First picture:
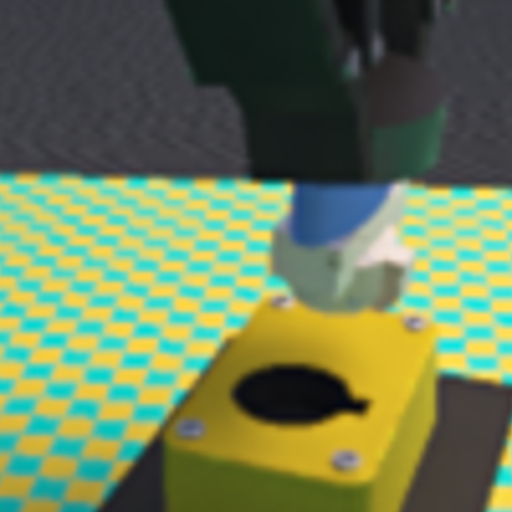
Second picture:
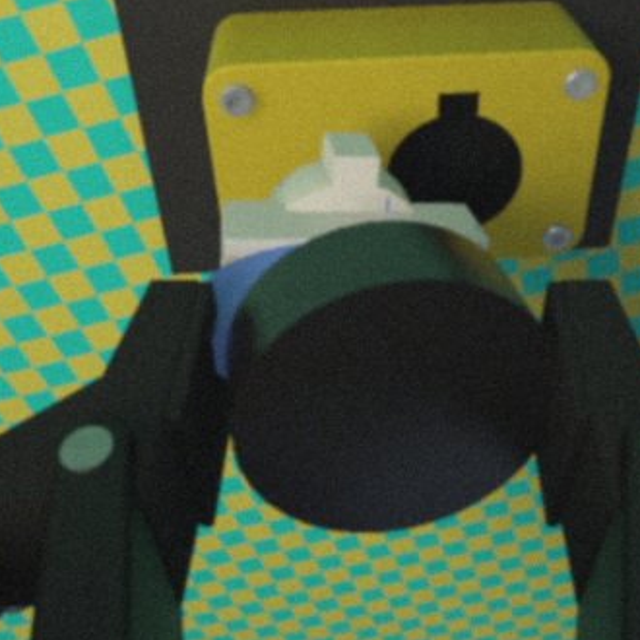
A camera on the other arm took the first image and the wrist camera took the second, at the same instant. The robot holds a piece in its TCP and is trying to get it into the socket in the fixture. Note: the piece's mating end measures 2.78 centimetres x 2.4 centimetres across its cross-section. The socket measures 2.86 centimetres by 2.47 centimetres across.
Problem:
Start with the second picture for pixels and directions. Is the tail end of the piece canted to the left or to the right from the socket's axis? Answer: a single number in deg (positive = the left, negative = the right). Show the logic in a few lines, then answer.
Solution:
Tip at [331, 215]
30 mm back along its center line: [368, 319]
If it were straight, that would be at [341, 344]
The difference has a component of 31.8 px to the right
At about 7.74 px/mm, that's 31.8 / 7.74 = 4.1 mm
Its tail end leans asin(4.1 / 30) = 8° that way, so its tip points to the left
Final answer: -8

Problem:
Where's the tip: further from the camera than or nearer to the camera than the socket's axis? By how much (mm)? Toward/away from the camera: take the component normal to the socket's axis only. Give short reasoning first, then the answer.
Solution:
The second picture: tip at [331, 215], socket at [454, 176]
The first picture: tip at [333, 288], socket at [291, 393]
Let g be the gap along the axis, d the offset away from the second picture's camera, and s the offset to the right in the second picture
s ≈ -21.5 mm
In the second picture it looks -0.1 mm out along the axis: 0.54 g + 0.83 d + 0.12 s = -0.1
In the first picture it looks 22.3 mm out along the axis: 0.85 g + 0.08 d - 0.52 s = 22.3
Solving: g = 13.6 mm, d = -5.9 mm
Final answer: nearer, 5.9 mm

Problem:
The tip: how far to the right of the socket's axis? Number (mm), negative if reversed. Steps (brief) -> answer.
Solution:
Tip at [331, 215], socket at [454, 176]
Gap along the axis ≈ 13.6 mm
Pushed straight in, it lands at [328, 171]
Its miss has a component of 122.6 px to the left
Scale that way ≈ 5.69 px/mm
Offset = 122.6 / 5.69 = 21.5 mm
Final answer: -21.5

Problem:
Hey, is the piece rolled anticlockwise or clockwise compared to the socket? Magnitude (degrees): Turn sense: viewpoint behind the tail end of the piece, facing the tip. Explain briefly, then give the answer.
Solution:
Across its tip, its midline runs from [272, 214] to [389, 216]
Matched to the socket, that would run from [272, 222] to [389, 208]
So it's rolled about 8° clockwise
Final answer: clockwise, 8°

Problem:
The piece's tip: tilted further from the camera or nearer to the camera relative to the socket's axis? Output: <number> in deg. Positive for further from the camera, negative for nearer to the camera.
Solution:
6

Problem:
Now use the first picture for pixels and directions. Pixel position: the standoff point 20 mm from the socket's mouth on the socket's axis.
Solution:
[291, 306]

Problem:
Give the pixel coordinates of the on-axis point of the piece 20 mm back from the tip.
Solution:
[342, 210]

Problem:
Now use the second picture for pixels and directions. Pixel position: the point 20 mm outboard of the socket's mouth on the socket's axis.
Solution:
[475, 242]

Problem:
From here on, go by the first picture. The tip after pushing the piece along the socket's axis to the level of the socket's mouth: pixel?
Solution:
[333, 344]

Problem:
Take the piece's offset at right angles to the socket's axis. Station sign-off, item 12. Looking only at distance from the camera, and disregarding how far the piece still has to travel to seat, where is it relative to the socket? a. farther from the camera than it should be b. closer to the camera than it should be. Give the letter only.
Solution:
a

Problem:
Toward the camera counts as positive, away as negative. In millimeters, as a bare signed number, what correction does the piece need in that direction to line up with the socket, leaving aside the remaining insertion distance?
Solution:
20.6
